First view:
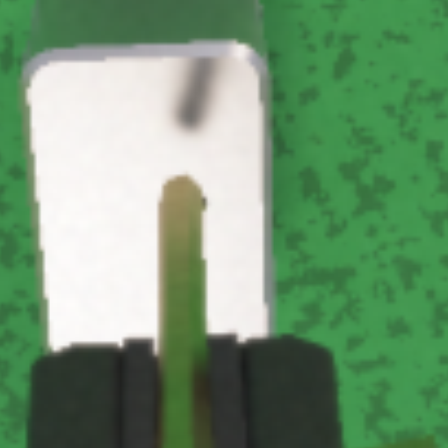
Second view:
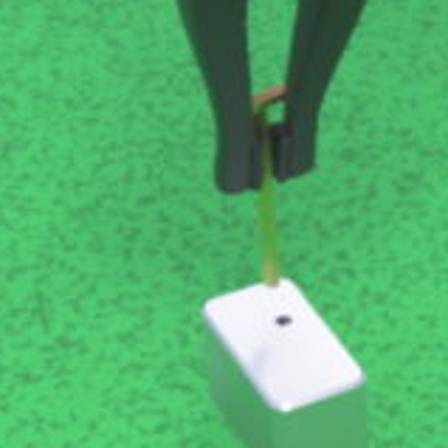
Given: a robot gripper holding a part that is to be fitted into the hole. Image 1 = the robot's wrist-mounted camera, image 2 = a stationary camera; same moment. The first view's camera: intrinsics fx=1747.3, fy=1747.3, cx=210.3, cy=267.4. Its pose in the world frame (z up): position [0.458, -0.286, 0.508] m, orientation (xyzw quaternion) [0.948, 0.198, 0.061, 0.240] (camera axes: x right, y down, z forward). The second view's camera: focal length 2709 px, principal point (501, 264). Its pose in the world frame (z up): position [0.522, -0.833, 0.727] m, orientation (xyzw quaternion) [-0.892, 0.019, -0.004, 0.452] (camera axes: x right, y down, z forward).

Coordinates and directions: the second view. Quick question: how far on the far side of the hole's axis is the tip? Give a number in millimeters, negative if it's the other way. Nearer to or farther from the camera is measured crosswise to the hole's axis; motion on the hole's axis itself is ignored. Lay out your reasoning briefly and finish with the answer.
The second view: tip at (272, 284), hole at (283, 320)
The first view: tip at (180, 191), hole at (184, 203)
Let g be the gap along the axis, d the offset away from the second view's camera, and s the offset to the right in the second view
s ≈ -1.9 mm
In the second view it looks 8.1 mm out along the axis: 0.8 g + 0.6 d = 8.1
In the first view it looks -1.1 mm out along the axis: 0.45 g - 0.84 d + 0.31 s = -1.1
Solving: g = 6.9 mm, d = 4.3 mm
Answer: 4.3
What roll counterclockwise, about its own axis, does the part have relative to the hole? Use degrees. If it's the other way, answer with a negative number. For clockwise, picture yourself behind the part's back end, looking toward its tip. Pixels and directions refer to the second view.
12
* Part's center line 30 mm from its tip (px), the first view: (183, 370)
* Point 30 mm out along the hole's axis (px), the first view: (187, 374)
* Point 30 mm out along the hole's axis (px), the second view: (275, 209)
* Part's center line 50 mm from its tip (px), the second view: (258, 94)
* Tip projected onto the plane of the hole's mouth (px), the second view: (274, 309)
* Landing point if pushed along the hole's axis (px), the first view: (180, 158)
